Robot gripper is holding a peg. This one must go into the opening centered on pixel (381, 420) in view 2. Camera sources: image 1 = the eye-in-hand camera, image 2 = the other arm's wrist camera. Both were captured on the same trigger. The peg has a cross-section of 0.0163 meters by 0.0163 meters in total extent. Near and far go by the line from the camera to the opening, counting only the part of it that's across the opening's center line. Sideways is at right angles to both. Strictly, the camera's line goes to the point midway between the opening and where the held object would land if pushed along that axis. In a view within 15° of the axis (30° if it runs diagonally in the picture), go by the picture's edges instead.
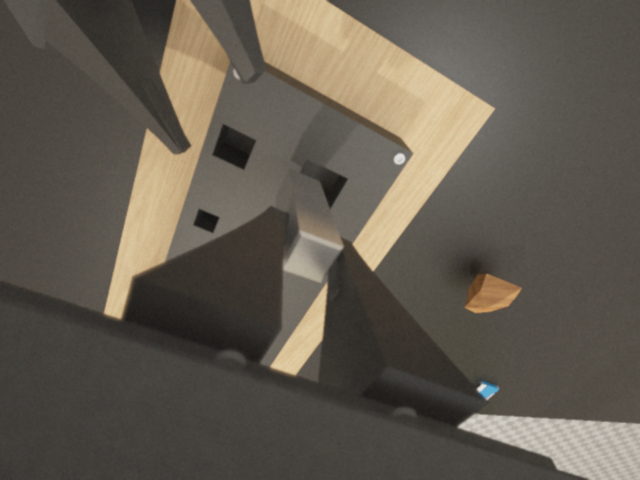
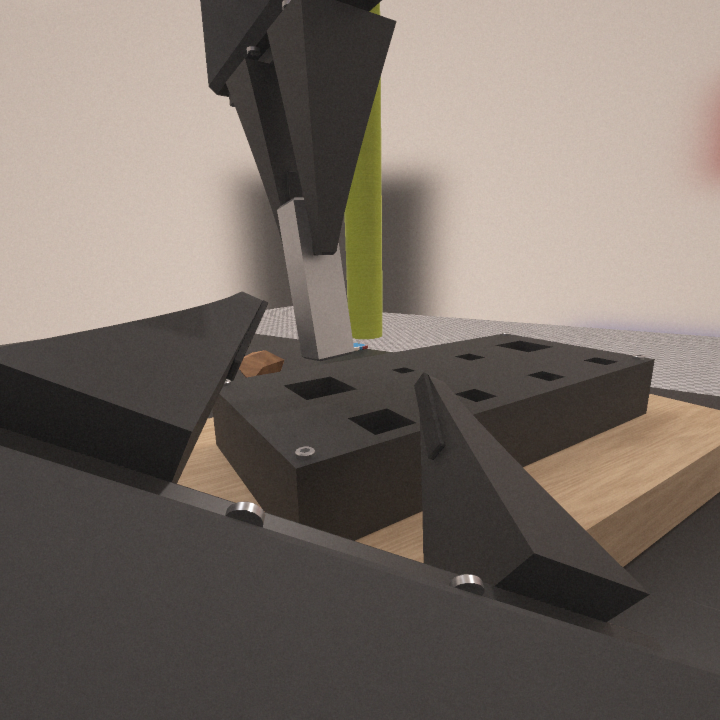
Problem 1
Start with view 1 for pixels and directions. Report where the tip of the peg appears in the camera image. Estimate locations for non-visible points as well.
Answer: (297, 188)
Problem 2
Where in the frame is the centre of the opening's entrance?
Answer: (233, 147)
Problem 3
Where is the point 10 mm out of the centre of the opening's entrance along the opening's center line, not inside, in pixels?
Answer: (229, 153)
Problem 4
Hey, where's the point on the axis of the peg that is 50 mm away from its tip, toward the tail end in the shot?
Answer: (307, 241)
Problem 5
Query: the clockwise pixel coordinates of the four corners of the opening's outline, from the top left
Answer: (222, 123), (256, 140), (244, 170), (211, 155)
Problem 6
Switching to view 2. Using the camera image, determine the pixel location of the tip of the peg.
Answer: (327, 356)
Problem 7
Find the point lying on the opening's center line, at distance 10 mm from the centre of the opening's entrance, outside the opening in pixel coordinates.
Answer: (381, 393)
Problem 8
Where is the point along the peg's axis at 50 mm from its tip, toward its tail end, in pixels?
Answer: (308, 232)
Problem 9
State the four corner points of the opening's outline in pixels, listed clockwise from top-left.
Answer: (347, 418), (386, 408), (416, 422), (375, 435)
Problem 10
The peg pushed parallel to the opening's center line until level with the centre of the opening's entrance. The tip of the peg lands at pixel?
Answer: (329, 394)
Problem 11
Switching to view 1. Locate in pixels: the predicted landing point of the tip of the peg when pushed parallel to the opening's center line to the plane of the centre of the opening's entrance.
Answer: (299, 176)
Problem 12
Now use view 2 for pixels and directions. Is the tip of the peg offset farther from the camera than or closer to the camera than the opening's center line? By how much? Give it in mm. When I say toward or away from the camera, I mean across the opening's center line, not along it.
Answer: Farther, 30.1 mm
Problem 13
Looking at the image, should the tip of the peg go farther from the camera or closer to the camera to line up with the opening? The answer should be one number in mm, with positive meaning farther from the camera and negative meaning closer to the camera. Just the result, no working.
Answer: -30.1
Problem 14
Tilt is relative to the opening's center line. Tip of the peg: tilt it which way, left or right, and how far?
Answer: 7° to the left
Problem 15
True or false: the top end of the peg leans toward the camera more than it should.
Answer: False
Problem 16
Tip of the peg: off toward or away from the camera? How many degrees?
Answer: Toward, 4°
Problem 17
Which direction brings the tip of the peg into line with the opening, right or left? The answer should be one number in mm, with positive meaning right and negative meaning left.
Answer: 19.9
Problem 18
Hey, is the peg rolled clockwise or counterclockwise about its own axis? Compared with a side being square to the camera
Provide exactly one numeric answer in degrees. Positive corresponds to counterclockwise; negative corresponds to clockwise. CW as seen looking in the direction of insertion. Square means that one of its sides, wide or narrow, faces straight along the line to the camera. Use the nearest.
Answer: 27
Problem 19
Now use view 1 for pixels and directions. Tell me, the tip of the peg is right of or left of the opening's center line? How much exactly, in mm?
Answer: Right, 36.0 mm
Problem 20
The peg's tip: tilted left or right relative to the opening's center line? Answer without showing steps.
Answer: Left
